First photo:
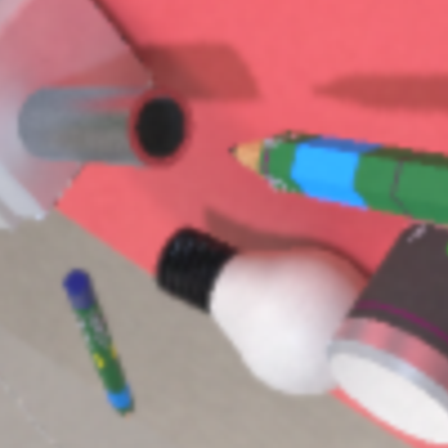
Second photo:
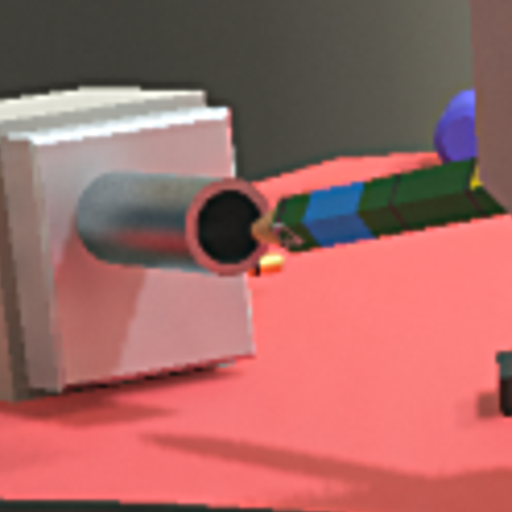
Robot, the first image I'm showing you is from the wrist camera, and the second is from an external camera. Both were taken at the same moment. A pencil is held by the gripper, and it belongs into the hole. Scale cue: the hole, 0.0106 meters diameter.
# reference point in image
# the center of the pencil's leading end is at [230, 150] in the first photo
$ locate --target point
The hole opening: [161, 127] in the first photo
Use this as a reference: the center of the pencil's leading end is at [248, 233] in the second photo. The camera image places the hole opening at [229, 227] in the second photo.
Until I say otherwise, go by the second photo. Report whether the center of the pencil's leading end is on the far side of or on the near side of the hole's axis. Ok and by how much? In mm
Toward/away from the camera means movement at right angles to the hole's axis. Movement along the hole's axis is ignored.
4.5 mm to the near side
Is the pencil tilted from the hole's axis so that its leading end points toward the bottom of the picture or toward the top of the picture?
down
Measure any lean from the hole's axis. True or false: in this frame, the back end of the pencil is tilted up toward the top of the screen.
True
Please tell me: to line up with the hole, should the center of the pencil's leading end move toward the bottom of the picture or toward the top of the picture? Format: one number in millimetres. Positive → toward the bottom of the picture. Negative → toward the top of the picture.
-0.6
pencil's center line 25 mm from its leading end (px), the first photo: [316, 165]
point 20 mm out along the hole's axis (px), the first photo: [231, 130]
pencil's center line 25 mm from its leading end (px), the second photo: [332, 217]
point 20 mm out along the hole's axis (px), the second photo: [290, 232]
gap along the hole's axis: 15.9 mm
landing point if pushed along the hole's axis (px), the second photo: [200, 229]
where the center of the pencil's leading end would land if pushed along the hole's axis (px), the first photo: [175, 147]
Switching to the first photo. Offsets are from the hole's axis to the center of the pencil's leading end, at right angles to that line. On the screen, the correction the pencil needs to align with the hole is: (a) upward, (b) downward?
(a) upward
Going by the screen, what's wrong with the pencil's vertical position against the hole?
It's low
